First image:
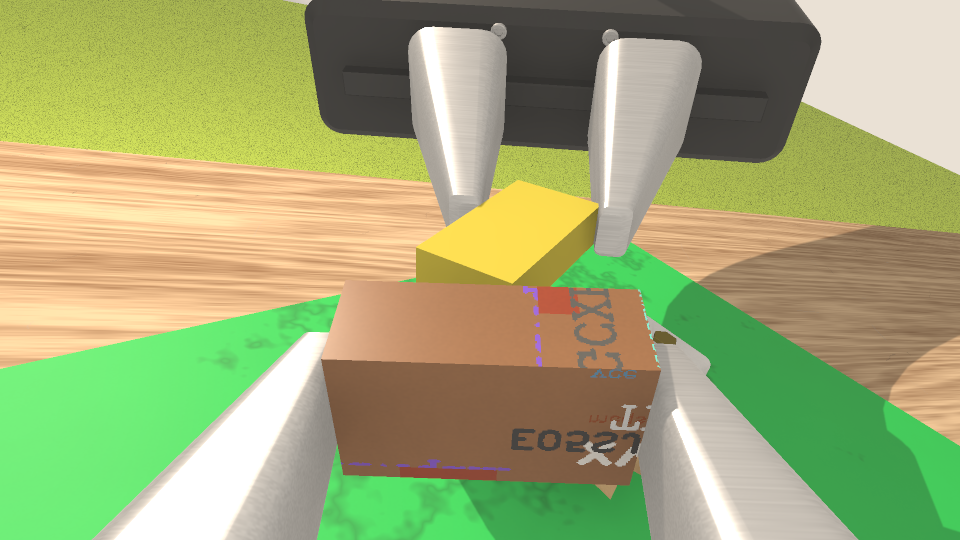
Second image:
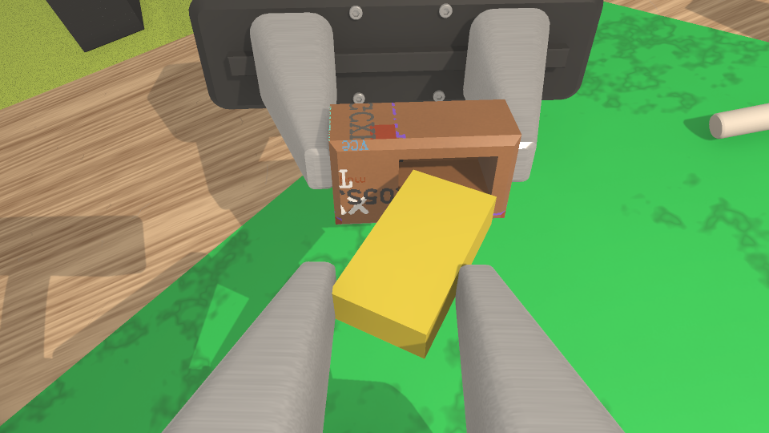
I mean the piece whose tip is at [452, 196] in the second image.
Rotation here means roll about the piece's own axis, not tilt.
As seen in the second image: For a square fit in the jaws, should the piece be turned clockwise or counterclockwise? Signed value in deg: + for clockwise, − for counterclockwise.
+1
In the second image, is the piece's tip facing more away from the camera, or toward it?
away
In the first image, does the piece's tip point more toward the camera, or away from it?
toward
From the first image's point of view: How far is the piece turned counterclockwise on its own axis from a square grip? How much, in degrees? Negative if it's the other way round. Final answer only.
-1
